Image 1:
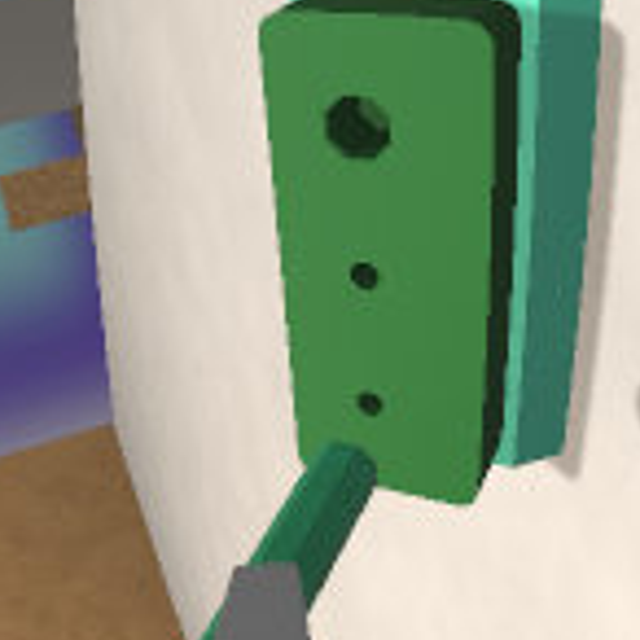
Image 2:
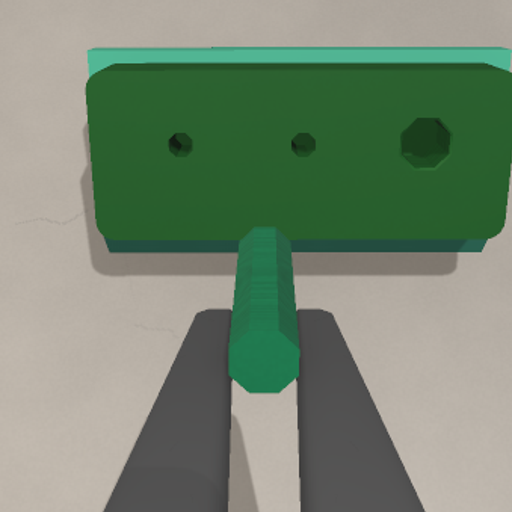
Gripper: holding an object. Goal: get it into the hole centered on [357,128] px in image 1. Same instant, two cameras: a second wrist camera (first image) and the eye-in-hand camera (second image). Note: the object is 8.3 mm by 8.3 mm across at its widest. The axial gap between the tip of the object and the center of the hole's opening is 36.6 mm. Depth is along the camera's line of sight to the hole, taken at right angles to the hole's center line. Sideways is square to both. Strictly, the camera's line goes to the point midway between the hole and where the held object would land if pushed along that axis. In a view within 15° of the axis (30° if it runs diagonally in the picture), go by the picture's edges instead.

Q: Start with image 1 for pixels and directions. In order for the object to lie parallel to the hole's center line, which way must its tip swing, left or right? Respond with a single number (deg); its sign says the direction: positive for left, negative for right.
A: -1
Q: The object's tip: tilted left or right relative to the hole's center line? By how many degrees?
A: 1° left
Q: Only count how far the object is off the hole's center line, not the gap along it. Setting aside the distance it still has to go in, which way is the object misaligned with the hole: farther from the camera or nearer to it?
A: Farther
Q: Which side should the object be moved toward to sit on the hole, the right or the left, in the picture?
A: left
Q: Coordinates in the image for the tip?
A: (346, 468)
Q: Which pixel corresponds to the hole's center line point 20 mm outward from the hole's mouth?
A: (302, 178)
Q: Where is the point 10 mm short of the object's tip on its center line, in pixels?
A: (318, 517)
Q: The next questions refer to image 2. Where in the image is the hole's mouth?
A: (426, 144)
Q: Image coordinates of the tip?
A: (264, 251)
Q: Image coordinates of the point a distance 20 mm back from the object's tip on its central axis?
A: (264, 297)
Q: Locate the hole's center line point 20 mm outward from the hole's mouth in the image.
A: (446, 164)
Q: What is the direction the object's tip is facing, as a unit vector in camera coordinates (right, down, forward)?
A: [0.00, -0.39, 0.92]
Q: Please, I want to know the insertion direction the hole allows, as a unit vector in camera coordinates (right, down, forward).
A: [0.00, -0.36, 0.93]
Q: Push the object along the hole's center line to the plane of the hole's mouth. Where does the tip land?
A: (264, 198)
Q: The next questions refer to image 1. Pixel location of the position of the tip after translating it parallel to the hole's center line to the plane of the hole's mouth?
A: (431, 330)
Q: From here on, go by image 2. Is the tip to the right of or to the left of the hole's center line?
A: Left
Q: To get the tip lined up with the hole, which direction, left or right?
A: Right
